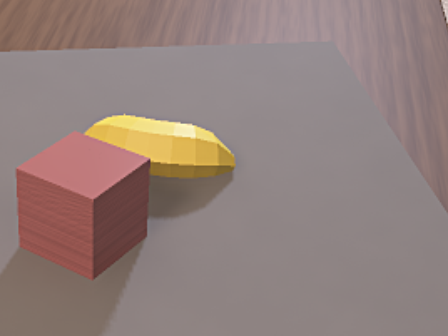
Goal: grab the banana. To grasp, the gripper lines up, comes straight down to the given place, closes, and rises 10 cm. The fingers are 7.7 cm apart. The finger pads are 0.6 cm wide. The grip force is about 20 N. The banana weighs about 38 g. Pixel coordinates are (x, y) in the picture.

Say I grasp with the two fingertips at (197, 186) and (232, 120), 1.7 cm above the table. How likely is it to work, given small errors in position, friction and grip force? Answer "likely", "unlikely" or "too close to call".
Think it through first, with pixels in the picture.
Way in: clear.
The fingers overlap it by 0.5 cm from their tips.
They meet a corner or a slope.
That's too steep for friction to hold.
Answer: unlikely
